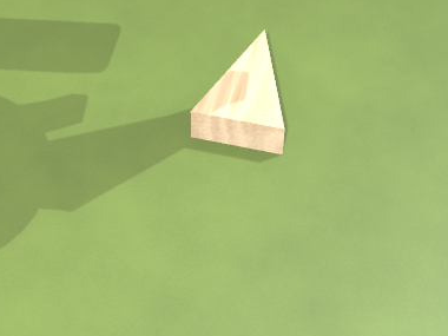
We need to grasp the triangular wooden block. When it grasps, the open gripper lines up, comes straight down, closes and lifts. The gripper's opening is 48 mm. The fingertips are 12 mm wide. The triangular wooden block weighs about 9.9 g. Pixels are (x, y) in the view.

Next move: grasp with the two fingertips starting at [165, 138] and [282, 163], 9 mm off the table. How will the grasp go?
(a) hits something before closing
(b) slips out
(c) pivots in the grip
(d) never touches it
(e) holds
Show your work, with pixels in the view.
Way in: clear.
Between the pads: nothing. They close 4 mm to the side of it.
Answer: d
